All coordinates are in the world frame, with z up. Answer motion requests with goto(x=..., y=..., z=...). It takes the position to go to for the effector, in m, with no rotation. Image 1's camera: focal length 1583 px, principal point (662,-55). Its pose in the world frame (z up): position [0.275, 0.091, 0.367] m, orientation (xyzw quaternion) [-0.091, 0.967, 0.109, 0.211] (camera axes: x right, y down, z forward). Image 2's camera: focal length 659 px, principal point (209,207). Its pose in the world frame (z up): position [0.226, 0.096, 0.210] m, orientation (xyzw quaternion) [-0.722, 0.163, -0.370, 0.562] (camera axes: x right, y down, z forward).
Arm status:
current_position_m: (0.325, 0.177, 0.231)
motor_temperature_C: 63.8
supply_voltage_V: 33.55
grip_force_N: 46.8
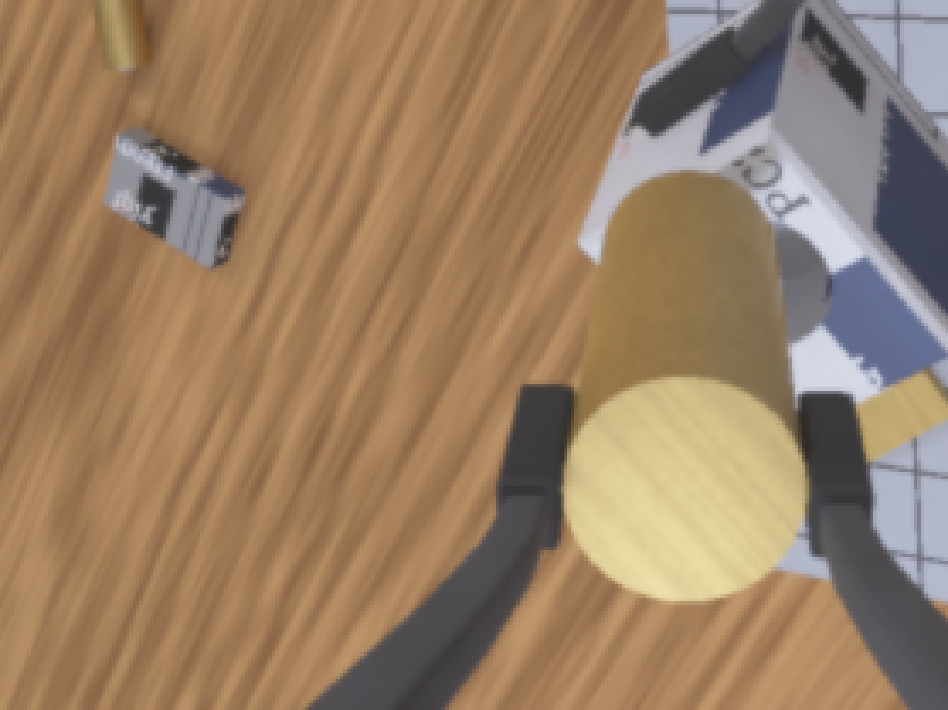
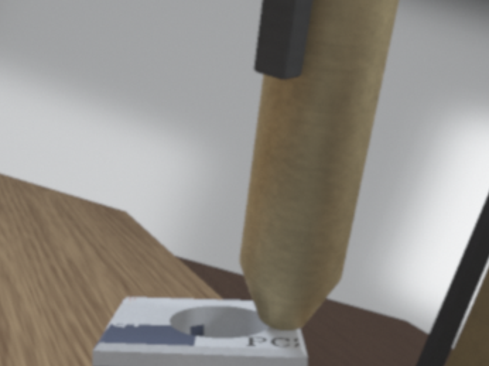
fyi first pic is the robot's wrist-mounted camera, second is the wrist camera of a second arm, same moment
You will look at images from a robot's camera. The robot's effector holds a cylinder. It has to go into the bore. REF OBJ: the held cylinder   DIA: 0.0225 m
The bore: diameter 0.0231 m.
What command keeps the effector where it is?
goto(x=0.325, y=0.177, z=0.231)
